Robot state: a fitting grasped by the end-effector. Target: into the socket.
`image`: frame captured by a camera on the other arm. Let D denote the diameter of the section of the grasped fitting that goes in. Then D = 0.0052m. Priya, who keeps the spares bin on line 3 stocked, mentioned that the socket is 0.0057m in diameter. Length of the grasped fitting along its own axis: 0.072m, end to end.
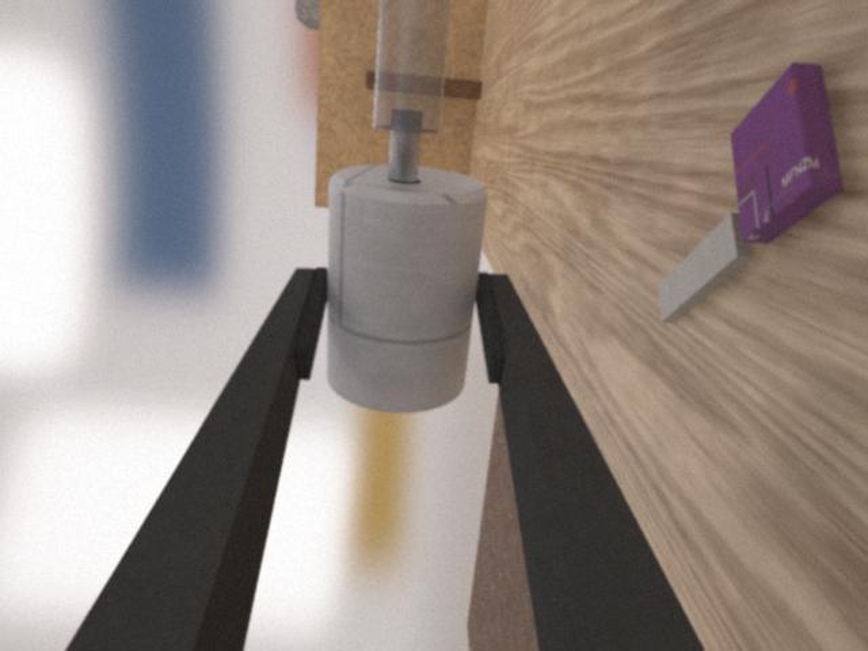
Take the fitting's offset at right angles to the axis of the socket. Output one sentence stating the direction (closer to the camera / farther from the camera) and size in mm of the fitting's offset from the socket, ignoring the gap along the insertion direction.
The fitting is 5.4 mm closer to the camera.
